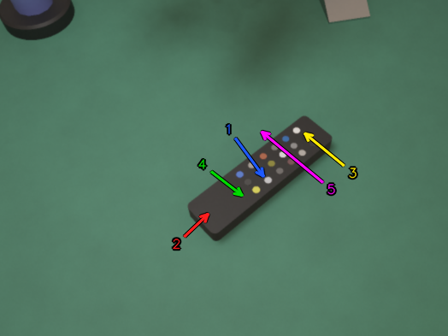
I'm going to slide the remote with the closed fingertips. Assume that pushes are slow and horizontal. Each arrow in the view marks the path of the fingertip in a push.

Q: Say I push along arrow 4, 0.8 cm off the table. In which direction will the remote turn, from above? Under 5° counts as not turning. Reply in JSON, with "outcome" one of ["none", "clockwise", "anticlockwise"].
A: {"outcome": "anticlockwise"}
